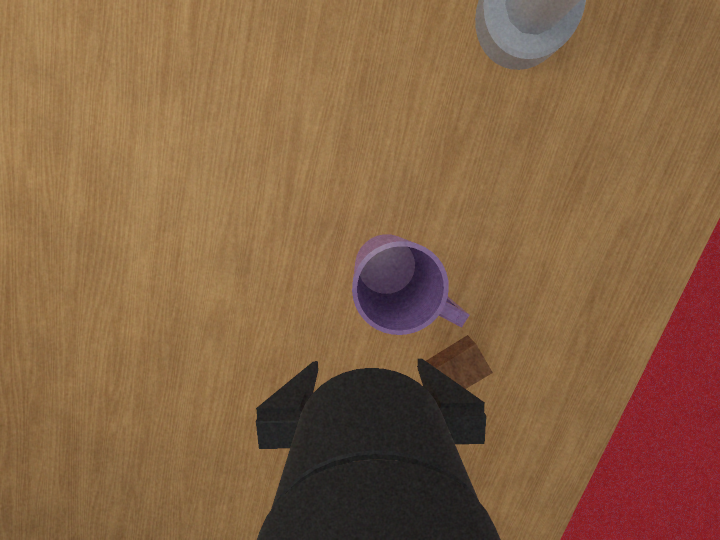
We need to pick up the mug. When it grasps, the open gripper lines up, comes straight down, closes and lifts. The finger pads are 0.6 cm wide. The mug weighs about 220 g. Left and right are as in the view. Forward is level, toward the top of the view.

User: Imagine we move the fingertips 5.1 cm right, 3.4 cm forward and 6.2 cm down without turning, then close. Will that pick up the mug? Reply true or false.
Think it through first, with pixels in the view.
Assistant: Open fingertips: [393, 284] and [466, 282]
Their height above the table: 8.4 cm
Way in: clear.
The fingers overlap it by 2.0 cm from their tips.
Width at the pads: 0.3 cm
Once gripped, the pads press on it head-on.
Weight: about 220 g
Center of mass: [397, 277], 2.7 cm horizontally from the middle of where it's gripped
The pads can hold that.
Answer: true

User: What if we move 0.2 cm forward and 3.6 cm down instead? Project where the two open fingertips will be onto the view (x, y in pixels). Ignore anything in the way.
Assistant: [326, 335] and [406, 333]

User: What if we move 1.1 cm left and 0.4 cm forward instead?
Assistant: [299, 359] and [398, 357]

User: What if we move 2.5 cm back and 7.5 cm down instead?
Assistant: [332, 345] and [397, 344]

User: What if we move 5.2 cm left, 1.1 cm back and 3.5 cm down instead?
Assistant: [254, 353] and [334, 350]

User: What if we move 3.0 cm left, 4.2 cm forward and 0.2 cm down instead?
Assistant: [263, 296] and [365, 293]

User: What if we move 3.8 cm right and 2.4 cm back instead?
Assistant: [381, 401] and [478, 399]

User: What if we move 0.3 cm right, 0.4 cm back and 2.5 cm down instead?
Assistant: [327, 350] and [413, 348]

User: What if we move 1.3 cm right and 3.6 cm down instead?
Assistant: [343, 338] and [424, 336]
